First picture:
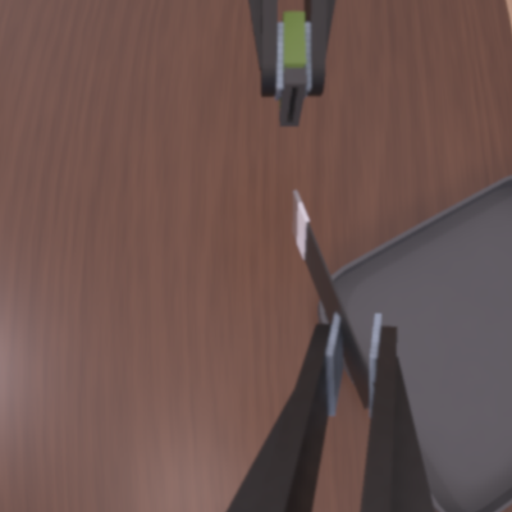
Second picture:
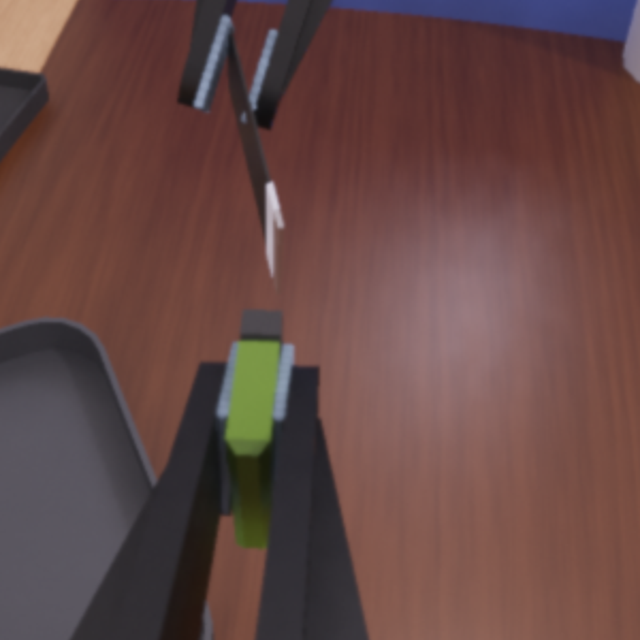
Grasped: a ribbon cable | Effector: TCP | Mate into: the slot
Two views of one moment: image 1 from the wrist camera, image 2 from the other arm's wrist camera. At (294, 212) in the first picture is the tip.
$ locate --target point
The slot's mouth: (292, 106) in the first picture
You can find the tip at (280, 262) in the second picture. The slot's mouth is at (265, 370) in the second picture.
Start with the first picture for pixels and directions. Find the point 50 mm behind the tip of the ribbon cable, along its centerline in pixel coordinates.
(361, 377)

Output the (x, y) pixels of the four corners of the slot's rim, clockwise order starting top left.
(292, 87), (298, 87), (292, 123), (286, 123)

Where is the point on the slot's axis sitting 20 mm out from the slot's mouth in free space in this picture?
(294, 171)

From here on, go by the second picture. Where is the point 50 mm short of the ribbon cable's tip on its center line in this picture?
(233, 72)

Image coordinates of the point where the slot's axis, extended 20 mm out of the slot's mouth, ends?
(274, 283)

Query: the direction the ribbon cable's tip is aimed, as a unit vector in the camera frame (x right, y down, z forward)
[0.20, 0.88, -0.43]

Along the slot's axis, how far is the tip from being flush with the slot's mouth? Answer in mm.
30.5 mm

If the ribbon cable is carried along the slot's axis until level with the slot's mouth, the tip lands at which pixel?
(266, 390)

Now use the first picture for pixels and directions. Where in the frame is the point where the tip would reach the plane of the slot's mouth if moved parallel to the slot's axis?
(290, 114)

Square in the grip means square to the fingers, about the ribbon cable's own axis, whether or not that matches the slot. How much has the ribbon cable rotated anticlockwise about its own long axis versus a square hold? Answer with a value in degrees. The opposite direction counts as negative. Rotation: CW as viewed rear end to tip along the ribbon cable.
-10

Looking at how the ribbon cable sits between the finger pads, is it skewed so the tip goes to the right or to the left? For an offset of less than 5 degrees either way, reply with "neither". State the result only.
left

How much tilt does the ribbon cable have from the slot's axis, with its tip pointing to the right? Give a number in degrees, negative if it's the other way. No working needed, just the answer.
-16

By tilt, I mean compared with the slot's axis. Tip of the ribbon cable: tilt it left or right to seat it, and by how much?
Right by 16°

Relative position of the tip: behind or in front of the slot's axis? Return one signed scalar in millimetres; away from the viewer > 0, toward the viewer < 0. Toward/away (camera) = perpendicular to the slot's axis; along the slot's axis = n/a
4.8

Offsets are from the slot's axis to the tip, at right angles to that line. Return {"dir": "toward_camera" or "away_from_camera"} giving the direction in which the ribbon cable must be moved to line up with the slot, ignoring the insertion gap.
{"dir": "toward_camera"}

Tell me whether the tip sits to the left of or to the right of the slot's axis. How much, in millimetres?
left, 0.5 mm

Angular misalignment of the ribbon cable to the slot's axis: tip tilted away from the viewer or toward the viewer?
away

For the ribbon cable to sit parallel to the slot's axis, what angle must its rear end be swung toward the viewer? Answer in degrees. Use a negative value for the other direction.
-13
